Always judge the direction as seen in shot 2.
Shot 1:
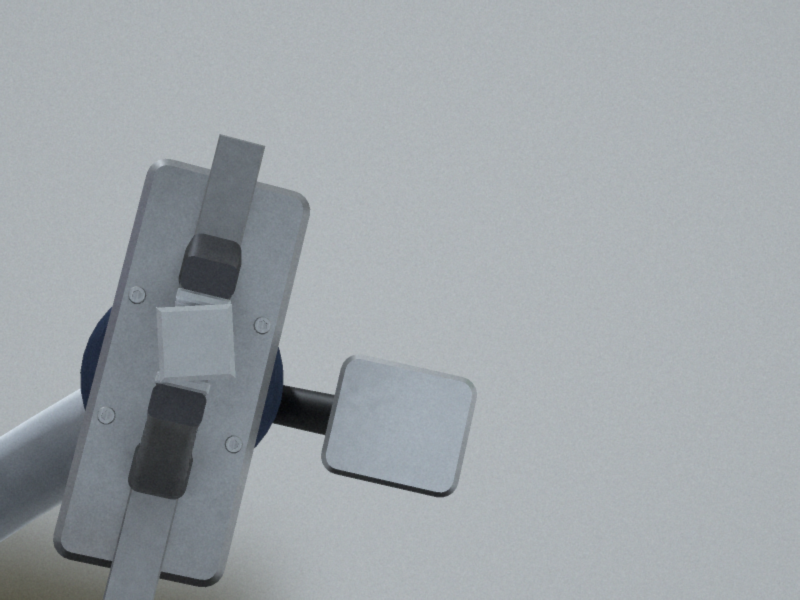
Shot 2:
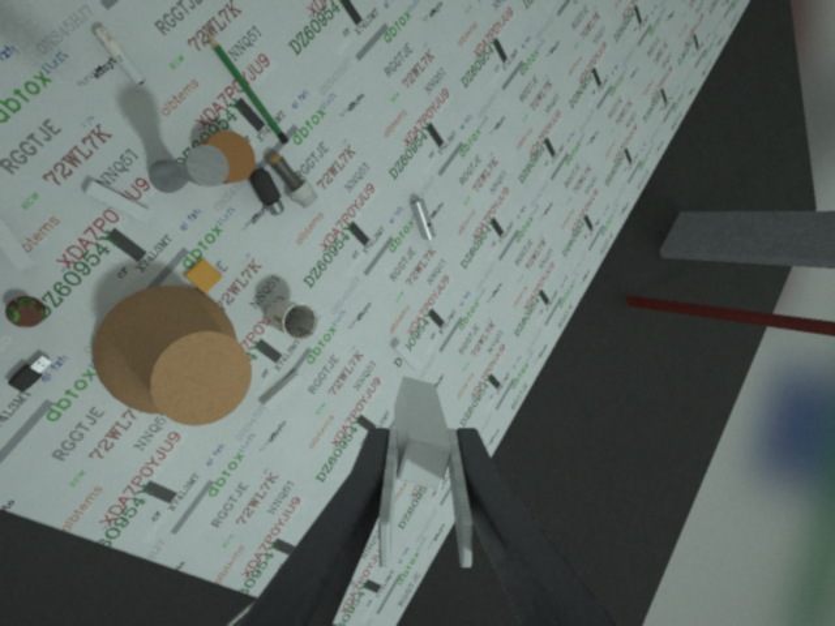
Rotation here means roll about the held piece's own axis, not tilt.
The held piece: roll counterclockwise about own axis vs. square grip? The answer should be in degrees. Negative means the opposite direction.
-17

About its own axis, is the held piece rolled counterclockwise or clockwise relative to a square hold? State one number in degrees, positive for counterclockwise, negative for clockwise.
-17
